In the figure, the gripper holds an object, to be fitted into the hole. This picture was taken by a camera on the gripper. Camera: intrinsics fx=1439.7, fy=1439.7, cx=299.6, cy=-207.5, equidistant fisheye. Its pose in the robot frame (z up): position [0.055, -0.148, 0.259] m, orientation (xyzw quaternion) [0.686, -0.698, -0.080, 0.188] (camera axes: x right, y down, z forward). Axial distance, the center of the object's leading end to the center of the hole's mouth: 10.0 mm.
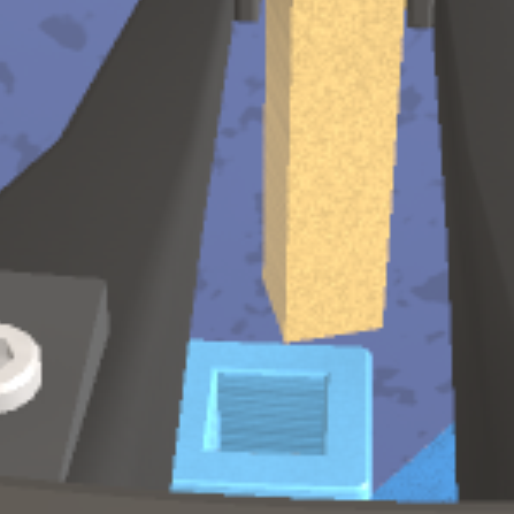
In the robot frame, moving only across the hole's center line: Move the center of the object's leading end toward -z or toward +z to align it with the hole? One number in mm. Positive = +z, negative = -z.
5.7
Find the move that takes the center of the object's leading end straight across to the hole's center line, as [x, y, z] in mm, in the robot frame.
[0.0, 6.8, 5.7]
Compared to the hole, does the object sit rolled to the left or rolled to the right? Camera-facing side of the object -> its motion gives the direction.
right
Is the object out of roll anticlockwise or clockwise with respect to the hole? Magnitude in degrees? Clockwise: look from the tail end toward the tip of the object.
anticlockwise, 16°
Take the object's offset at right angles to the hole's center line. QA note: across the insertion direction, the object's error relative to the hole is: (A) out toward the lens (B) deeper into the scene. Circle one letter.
B
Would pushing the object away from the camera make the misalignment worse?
Yes
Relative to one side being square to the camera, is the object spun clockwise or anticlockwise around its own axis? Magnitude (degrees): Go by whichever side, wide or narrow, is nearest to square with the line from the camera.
anticlockwise, 16°
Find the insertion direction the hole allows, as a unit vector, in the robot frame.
[-1.00, 0.00, 0.01]
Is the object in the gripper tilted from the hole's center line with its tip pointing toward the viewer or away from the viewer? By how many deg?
0°
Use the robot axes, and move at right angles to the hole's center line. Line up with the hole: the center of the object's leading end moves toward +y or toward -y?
+y
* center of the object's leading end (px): (321, 305)
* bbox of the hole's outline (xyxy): [207, 370, 324, 452]
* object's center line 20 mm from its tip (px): (327, 161)
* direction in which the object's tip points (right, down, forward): [-0.02, 0.93, 0.37]
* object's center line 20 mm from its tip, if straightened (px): (325, 161)
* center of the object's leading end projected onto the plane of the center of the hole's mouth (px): (319, 369)
